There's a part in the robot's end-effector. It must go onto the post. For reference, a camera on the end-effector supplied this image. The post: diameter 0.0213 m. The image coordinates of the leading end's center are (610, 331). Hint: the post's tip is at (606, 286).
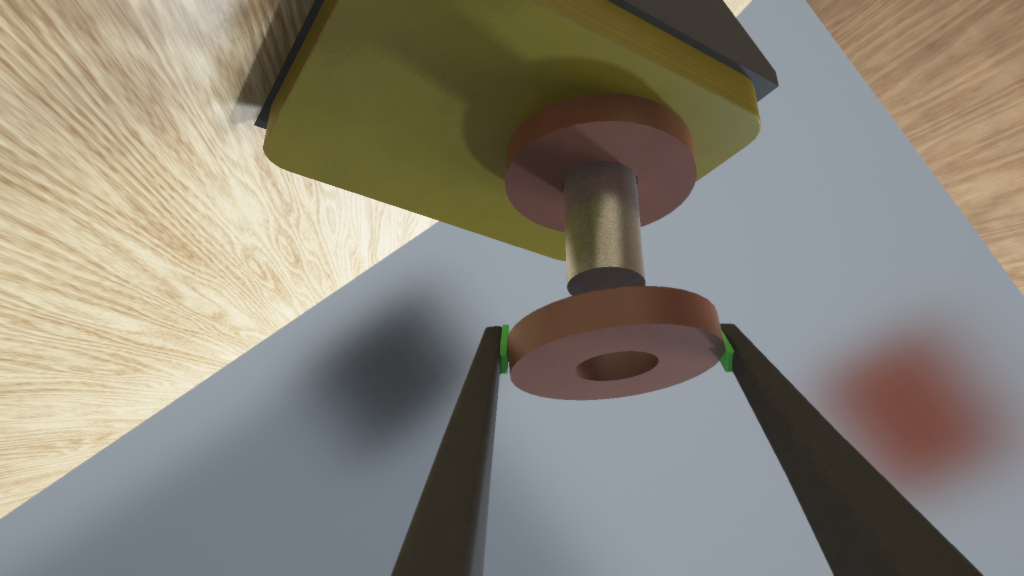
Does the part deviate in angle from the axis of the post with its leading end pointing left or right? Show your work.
Leading end at (610, 331)
10 mm back along its center line: (616, 367)
If it were straight, that would be at (613, 367)
The difference has a component of 3.3 px right
At about 3.88 px/mm, that's 3.3 / 3.88 = 0.9 mm
Its rear end leans asin(0.9 / 10) = 5° that way, so its leading end points left
So: Left
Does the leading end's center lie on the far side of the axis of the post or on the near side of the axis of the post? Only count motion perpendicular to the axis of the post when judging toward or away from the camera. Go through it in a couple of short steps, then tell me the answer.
Leading end at (610, 331), post at (606, 286)
Gap along the axis ≈ 12.9 mm
Pushed straight on, it lands at (608, 289)
Its miss has a component of 3.2 px to the far side
Scale that way ≈ 1.72 px/mm
Offset = 3.2 / 1.72 = 1.9 mm
So: Far side
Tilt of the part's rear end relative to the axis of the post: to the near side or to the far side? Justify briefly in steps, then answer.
Leading end at (610, 331)
10 mm back along its center line: (616, 367)
If it were straight, that would be at (613, 367)
The difference has a component of 0.7 px to the far side
At about 1.45 px/mm, that's 0.7 / 1.45 = 0.5 mm
Its rear end leans asin(0.5 / 10) = 3° that way, so its leading end points to the near side
So: Far side
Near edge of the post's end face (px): (604, 266)
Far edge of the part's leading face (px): (612, 366)
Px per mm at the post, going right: 3.7
